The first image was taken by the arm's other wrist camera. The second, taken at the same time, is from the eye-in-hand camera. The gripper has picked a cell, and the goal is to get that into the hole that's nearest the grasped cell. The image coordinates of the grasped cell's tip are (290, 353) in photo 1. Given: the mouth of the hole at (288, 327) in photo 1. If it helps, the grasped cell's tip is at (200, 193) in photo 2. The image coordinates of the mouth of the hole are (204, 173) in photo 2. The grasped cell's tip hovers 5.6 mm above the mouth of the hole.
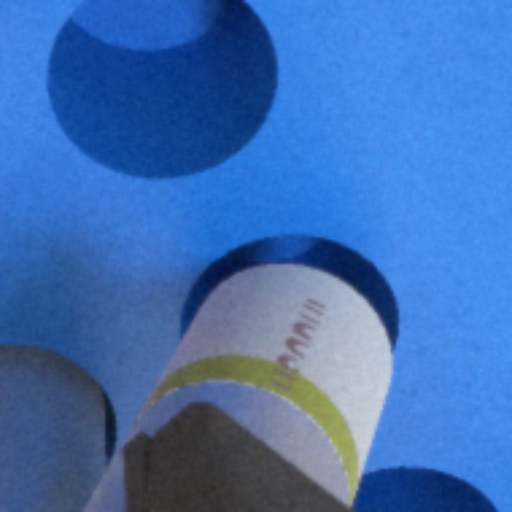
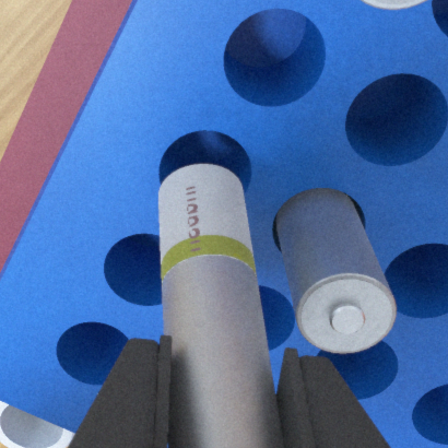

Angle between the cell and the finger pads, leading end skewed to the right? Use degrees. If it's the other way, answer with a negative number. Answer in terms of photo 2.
-5
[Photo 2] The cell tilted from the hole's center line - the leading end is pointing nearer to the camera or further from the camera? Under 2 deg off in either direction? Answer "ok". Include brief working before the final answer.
Leading end at (200, 193)
30 mm back along its center line: (214, 341)
If it were straight, that would be at (201, 292)
The difference has a component of 55.9 px further from the camera
At about 6.0 px/mm, that's 55.9 / 6.0 = 9.3 mm
Its back end leans asin(9.3 / 30) = 18° that way, so its leading end points nearer to the camera
Answer: nearer
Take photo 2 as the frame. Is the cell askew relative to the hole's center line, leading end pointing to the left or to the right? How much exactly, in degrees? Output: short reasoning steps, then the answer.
Leading end at (200, 193)
30 mm back along its center line: (214, 341)
If it were straight, that would be at (201, 292)
The difference has a component of 11.8 px to the right
At about 7.36 px/mm, that's 11.8 / 7.36 = 1.6 mm
Its back end leans asin(1.6 / 30) = 3° that way, so its leading end points to the left
Answer: left, 3 deg
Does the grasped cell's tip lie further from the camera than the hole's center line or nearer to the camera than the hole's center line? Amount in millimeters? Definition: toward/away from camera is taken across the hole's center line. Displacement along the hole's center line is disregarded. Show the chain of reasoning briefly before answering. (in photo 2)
Photo 2: leading end at (200, 193), hole at (204, 173)
Photo 1: leading end at (290, 353), hole at (288, 327)
Let g be the gap along the axis, d the offset away from photo 2's camera, and s the offset to the right in photo 2
s ≈ -0.9 mm
In photo 2 it looks 3.4 mm out along the axis: 0.41 g + 0.91 d + 0.01 s = 3.4
In photo 1 it looks 1.8 mm out along the axis: 0.55 g - 0.61 d + 0.57 s = 1.8
Solving: g = 5.6 mm, d = 1.2 mm
Answer: further, 1.2 mm
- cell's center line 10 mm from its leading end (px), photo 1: (264, 414)
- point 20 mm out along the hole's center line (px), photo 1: (321, 492)
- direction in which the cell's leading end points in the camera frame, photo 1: [0.40, -0.31, 0.86]
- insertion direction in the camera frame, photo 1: [0.11, -0.45, 0.89]
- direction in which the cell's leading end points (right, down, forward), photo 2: [0.03, -0.70, 0.71]
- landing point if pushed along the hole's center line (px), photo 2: (199, 179)
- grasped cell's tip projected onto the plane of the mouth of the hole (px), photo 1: (282, 311)
